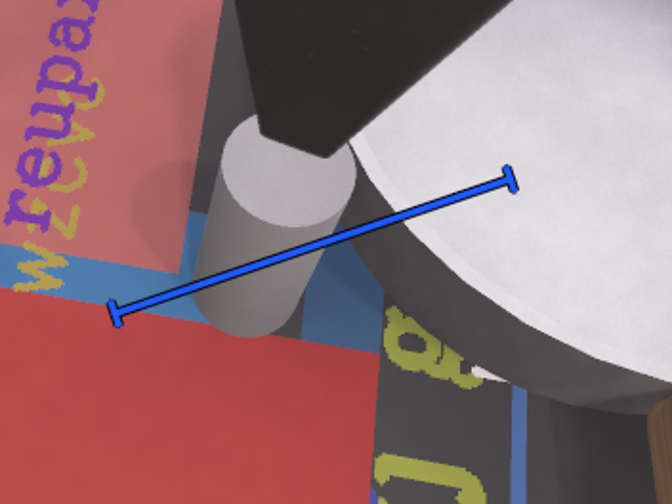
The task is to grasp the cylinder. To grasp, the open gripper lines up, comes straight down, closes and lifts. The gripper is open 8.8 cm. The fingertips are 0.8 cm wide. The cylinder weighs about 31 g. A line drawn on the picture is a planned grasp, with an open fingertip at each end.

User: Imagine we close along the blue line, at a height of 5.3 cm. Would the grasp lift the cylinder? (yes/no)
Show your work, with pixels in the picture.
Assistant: Open fingertips: [114, 313] and [510, 179]
Way in: clear.
The fingers overlap it by 1.0 cm from their tips.
They only catch its edge, so the first finger pushes it aside.
Answer: no
